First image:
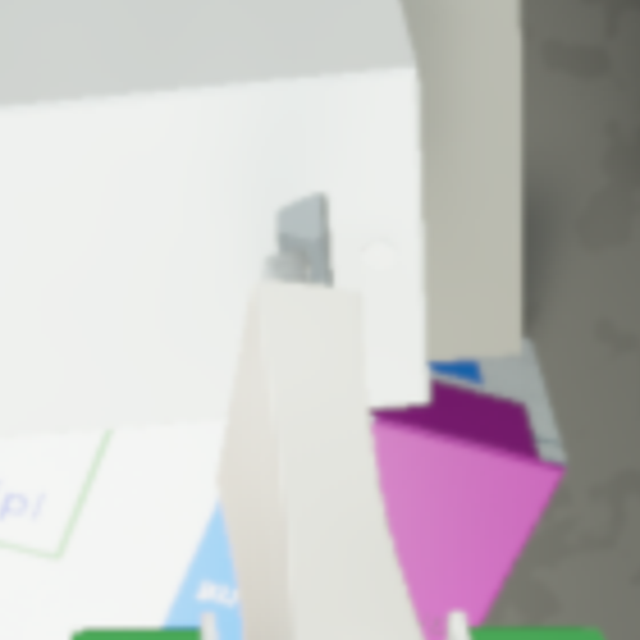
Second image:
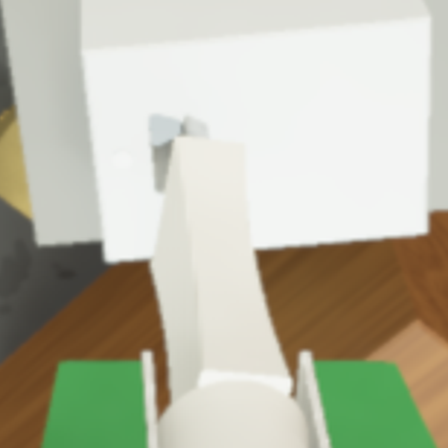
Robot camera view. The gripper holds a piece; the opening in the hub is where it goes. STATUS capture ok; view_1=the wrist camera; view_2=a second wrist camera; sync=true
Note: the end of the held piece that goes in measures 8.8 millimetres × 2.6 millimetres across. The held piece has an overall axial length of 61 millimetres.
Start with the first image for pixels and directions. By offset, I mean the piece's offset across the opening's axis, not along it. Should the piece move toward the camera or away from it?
toward
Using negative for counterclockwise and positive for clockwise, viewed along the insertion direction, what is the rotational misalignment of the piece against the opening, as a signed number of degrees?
+13°
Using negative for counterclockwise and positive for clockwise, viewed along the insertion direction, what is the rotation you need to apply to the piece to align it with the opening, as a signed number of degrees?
-13°
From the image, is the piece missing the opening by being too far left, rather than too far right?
Yes
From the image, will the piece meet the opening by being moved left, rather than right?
No
